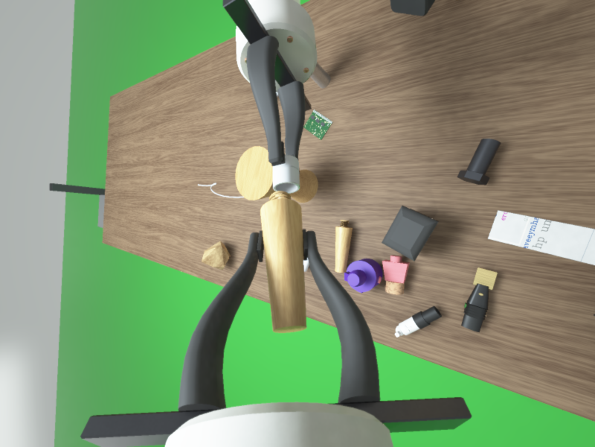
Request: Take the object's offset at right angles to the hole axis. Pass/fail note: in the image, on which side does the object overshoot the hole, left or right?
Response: Left
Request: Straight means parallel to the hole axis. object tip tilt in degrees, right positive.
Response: -3
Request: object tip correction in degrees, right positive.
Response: 3
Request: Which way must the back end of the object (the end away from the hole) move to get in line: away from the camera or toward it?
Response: Away from the camera
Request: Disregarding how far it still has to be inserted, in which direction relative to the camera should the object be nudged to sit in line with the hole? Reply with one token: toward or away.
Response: away
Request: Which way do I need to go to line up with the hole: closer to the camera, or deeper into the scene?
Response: Deeper into the scene.
